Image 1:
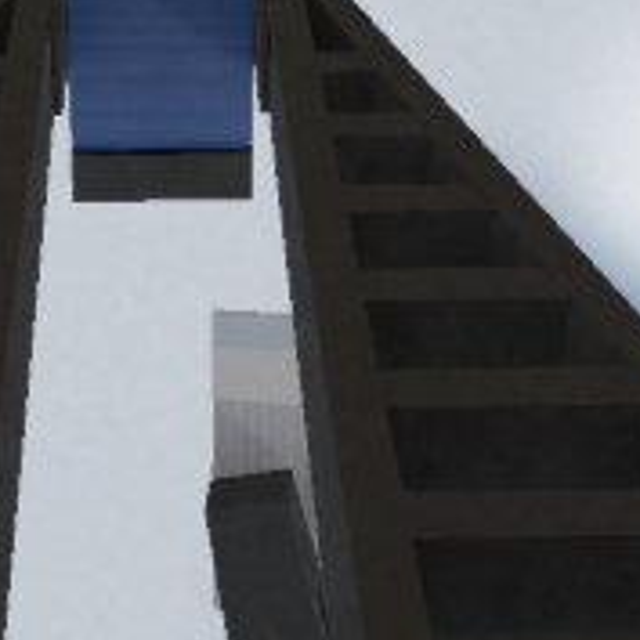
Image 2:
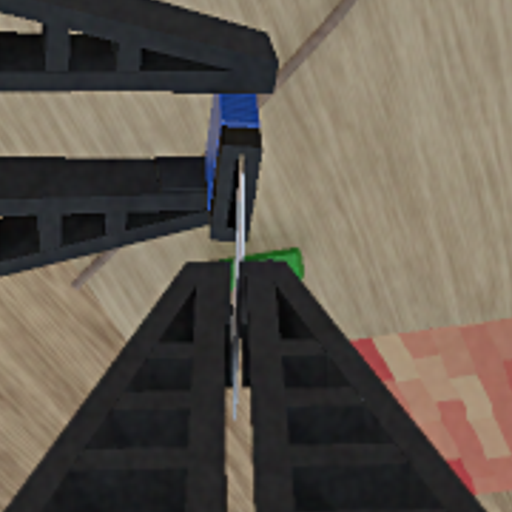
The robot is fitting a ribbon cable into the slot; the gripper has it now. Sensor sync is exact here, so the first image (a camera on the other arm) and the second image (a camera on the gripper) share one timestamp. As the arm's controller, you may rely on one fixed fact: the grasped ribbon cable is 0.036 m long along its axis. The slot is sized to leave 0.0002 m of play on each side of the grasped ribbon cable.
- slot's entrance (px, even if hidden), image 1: (162, 187)
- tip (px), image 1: (271, 313)
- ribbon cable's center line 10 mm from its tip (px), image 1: (271, 401)
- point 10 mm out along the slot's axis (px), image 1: (163, 276)
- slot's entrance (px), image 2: (235, 195)
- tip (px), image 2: (242, 192)
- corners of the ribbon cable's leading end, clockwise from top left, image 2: (239, 155), (243, 155), (245, 227), (241, 227)
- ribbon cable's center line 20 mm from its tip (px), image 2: (237, 290)
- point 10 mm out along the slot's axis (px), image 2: (238, 238)
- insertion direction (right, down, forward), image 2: [-0.02, -0.67, 0.74]
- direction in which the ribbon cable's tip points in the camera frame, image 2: [0.05, -0.67, 0.74]
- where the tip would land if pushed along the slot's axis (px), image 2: (237, 133)
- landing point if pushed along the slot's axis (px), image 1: (273, 191)
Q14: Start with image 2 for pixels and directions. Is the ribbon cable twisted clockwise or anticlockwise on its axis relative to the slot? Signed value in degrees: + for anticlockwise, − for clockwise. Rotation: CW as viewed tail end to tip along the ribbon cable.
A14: 8
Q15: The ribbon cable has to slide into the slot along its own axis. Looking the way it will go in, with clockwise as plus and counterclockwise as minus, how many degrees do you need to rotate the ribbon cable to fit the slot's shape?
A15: +8°
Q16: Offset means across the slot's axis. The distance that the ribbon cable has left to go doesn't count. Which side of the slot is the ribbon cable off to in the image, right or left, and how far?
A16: Right, 1.0 mm
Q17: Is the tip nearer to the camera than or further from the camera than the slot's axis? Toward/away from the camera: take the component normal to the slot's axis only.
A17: nearer
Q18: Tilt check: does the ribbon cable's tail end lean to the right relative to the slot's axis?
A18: no
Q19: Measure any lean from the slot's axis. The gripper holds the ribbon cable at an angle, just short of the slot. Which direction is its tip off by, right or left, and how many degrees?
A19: Right, 4 degrees
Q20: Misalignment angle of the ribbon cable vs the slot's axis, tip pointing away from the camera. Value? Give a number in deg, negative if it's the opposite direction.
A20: 1
